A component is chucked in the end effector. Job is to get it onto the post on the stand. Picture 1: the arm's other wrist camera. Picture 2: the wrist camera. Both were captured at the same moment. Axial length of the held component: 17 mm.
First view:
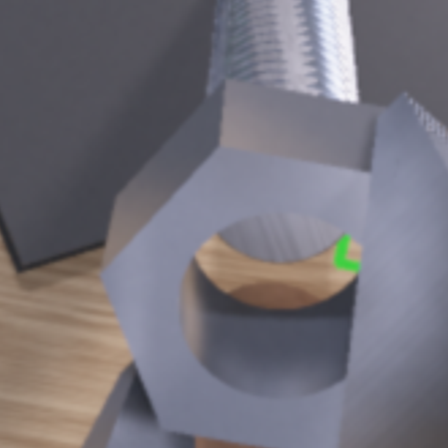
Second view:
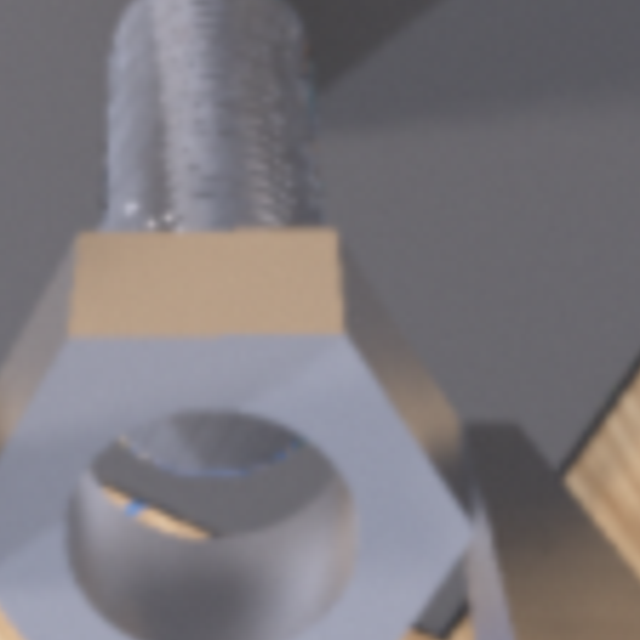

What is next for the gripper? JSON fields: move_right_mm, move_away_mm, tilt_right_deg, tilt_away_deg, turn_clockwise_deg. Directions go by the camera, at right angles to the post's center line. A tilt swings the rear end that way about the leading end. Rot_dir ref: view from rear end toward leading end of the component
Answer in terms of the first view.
{"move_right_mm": -0.1, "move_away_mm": -0.1, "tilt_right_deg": 0, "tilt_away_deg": 0, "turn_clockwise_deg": 0}
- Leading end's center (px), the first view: (281, 224)
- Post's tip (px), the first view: (280, 190)
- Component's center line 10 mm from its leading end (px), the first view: (281, 271)
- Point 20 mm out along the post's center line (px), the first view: (280, 281)
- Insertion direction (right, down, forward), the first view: [0.00, -0.24, 0.97]
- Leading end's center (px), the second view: (213, 422)
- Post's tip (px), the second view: (212, 374)
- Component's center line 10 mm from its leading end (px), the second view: (212, 488)
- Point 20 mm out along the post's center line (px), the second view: (213, 504)
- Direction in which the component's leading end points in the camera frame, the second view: [-0.03, -0.53, 0.85]
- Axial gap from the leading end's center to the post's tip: 7.9 mm
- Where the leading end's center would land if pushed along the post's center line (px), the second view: (212, 373)
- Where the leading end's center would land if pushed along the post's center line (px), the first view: (281, 191)
